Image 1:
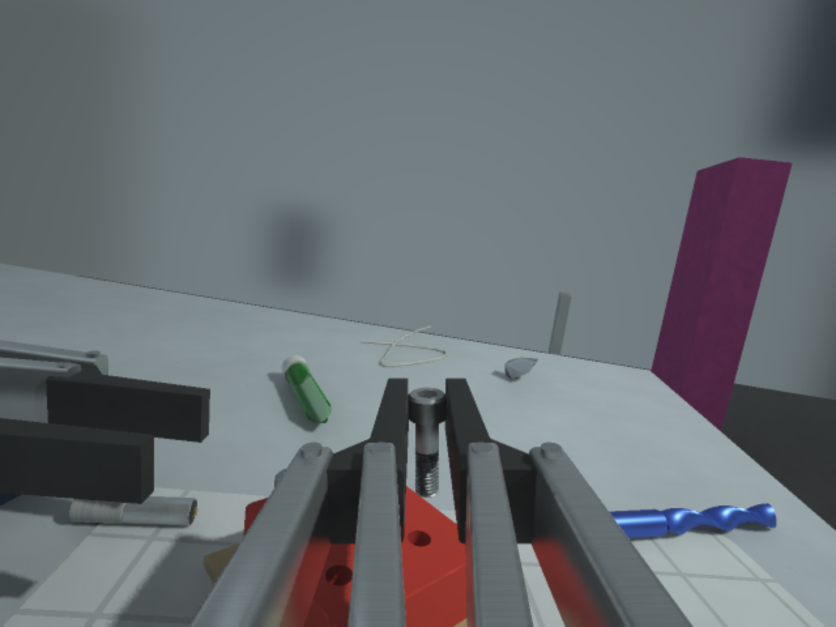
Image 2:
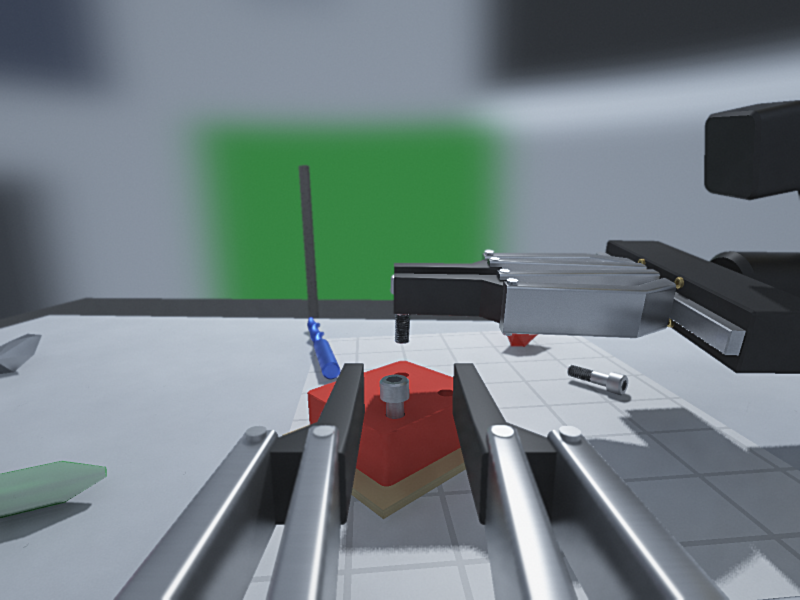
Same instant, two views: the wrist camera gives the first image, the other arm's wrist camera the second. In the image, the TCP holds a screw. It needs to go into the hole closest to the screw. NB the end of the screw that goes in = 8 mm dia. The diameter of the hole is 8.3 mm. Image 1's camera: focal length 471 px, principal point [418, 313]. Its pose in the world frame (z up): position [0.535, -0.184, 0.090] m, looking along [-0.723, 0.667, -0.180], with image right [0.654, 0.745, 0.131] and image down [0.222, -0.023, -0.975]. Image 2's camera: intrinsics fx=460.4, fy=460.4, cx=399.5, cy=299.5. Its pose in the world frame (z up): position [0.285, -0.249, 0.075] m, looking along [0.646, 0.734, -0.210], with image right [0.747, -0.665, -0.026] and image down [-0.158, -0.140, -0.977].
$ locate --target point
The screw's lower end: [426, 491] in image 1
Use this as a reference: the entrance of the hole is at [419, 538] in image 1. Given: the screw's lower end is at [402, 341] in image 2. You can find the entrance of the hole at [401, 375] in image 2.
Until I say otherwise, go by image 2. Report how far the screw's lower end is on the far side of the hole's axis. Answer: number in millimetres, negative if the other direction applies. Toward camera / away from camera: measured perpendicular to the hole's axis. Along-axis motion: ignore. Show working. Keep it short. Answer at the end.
Image 2: tip at [402, 341], hole at [401, 375]
Image 1: tip at [426, 491], hole at [419, 538]
Let g be the gap along the axis, d the offset away from image 2's camera, and s the offset to the right in image 2
s ≈ 1.0 mm
In image 2 it looks 17.2 mm out along the axis: 0.93 g + 0.36 d = 17.2
In image 1 it looks 0.2 mm across the axis (right is positive): 1.0 d + 0.1 s = 0.2
Solving: g = 18.5 mm, d = 0.1 mm
=> 0.1
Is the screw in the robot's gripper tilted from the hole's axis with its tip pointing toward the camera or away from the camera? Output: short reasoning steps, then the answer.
If it were straight, the screw would be seen about 73° from end-on
It's seen about 65° from end-on
Its top leans 73 - 65 = 8° toward the camera, so its tip points away from the camera
=> Away
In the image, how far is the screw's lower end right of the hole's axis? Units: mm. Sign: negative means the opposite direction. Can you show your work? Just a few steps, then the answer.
Tip at [402, 341], hole at [401, 375]
Gap along the axis ≈ 18.5 mm
Pushed straight in, it lands at [403, 375]
Its miss has a component of 1.9 px right
Scale that way ≈ 1.91 px/mm
Offset = 1.9 / 1.91 = 1.0 mm
=> 1.0
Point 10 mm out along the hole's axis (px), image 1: [423, 512]
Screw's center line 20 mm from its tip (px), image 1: [427, 436]
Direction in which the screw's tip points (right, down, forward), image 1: [0.00, 0.97, 0.22]
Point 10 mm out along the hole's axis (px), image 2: [400, 356]
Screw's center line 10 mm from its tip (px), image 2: [402, 323]
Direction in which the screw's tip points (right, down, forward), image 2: [-0.02, 0.94, 0.34]
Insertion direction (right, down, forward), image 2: [0.03, 0.98, 0.21]
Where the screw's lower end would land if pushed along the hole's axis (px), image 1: [419, 540]
